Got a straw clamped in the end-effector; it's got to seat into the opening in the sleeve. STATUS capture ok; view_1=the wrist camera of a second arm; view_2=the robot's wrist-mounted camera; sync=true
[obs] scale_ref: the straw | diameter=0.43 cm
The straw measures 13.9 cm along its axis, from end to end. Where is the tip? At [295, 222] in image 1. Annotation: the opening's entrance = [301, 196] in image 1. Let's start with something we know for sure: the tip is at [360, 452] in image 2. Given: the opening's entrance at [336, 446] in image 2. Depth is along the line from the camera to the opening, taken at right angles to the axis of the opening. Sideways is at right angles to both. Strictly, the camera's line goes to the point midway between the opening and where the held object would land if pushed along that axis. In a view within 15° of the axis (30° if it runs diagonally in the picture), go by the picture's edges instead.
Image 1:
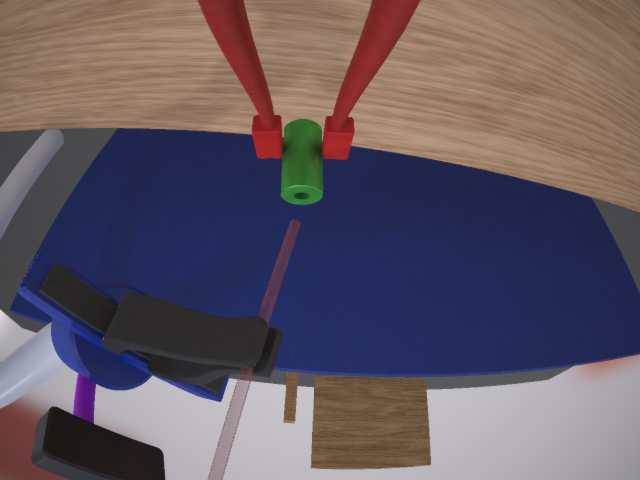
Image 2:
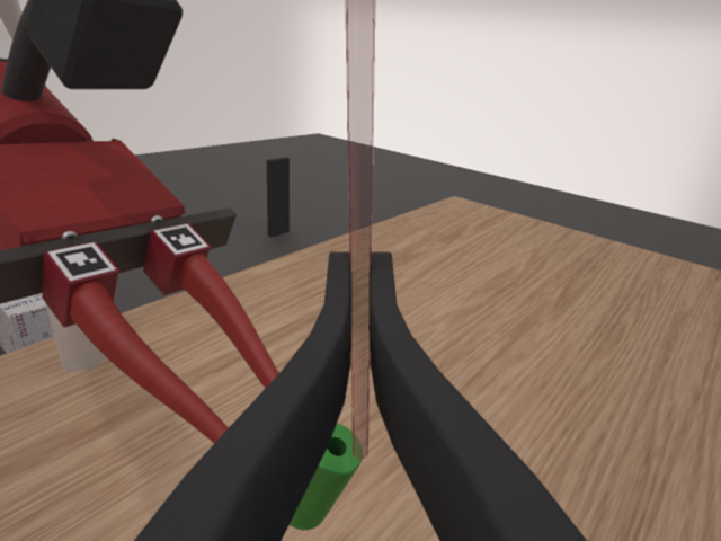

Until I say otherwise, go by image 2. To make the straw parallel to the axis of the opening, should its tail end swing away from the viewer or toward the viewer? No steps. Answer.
Away
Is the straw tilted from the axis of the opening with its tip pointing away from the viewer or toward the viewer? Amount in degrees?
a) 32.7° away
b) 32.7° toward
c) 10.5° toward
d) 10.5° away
d
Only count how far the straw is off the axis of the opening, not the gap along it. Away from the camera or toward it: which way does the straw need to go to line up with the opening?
away
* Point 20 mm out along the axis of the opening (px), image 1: [301, 243]
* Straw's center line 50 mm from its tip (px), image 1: [258, 335]
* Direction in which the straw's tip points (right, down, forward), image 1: [0.21, -0.78, 0.59]
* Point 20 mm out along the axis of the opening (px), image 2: [361, 404]
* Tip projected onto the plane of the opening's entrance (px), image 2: [349, 469]
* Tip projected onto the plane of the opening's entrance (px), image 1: [295, 203]
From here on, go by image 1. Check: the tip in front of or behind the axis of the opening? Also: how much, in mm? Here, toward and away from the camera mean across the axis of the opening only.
Behind, 7.3 mm
